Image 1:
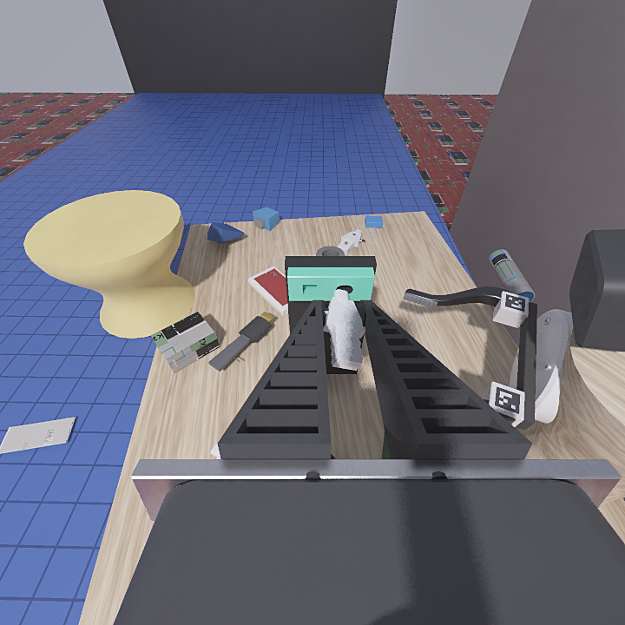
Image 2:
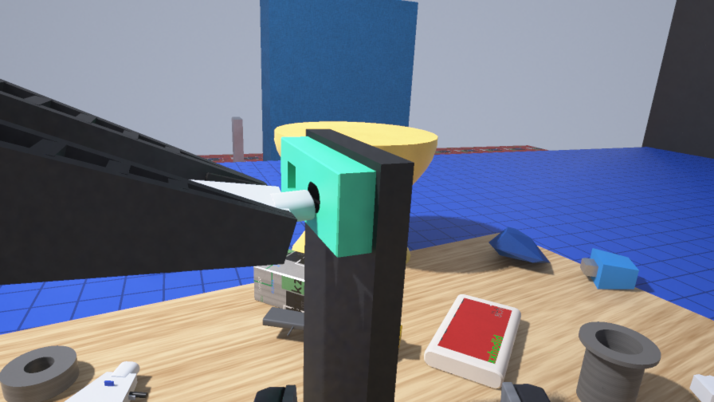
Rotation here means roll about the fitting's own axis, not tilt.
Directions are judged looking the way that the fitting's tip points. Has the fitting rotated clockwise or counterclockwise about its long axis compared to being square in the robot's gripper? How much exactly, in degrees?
clockwise, 17.6°
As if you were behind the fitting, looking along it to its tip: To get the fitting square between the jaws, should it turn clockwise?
no
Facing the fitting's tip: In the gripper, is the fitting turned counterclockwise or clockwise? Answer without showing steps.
counterclockwise
